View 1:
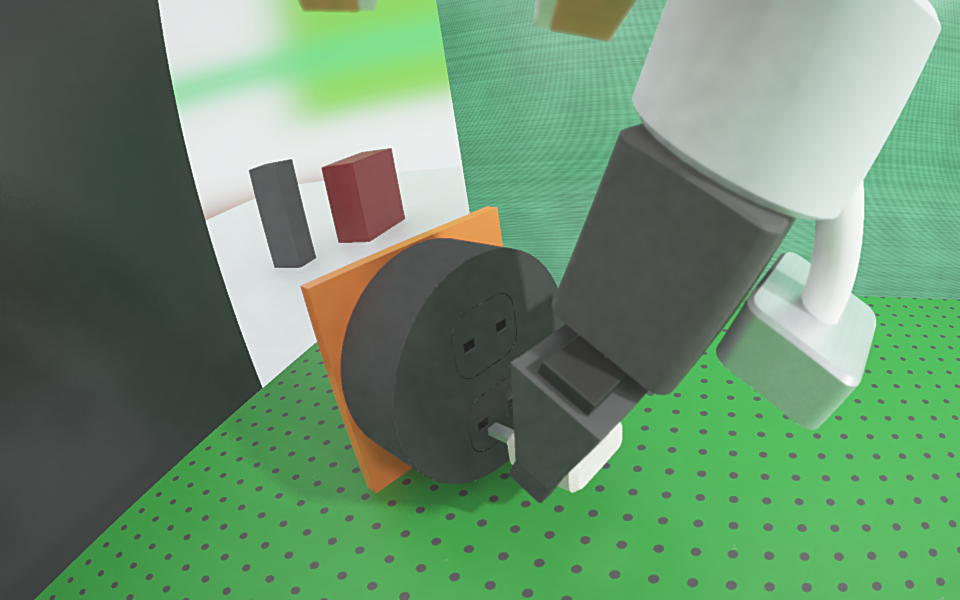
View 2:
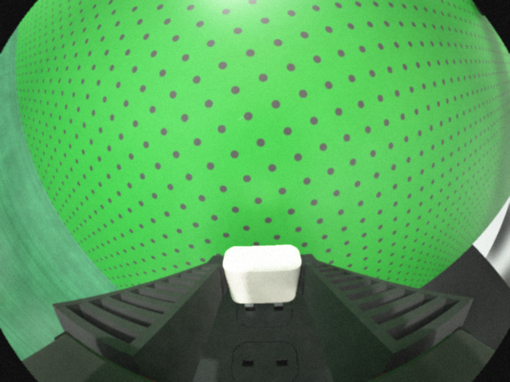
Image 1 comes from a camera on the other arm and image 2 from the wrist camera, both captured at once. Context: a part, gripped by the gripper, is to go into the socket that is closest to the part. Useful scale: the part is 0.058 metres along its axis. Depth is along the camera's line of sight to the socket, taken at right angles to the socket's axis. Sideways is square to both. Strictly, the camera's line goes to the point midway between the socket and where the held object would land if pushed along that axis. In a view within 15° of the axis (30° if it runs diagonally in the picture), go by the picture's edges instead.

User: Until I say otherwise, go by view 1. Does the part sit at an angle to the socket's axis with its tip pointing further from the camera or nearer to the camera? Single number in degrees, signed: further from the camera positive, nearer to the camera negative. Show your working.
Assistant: Tip at (505, 416)
50 mm back along its center line: (587, 450)
If it were straight, that would be at (586, 451)
The difference has a component of 0.6 px further from the camera
At about 0.93 px/mm, that's 0.6 / 0.93 = 0.6 mm
Its back end leans asin(0.6 / 50) = 1° that way, so its tip points nearer to the camera
Answer: -1

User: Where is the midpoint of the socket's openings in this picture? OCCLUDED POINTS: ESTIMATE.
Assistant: (498, 413)

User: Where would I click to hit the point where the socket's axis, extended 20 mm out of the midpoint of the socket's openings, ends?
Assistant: (528, 426)

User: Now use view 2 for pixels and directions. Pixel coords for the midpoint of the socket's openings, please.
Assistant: (264, 308)

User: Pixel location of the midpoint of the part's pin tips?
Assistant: (263, 304)

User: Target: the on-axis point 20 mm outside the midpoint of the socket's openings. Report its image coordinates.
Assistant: (264, 295)

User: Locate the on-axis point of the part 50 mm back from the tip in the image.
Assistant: (262, 263)

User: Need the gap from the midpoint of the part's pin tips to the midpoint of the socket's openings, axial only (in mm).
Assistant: 4.6 mm

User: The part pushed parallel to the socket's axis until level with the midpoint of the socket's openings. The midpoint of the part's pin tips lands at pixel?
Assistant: (263, 307)

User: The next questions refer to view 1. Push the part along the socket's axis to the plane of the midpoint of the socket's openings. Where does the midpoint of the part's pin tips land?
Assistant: (499, 413)
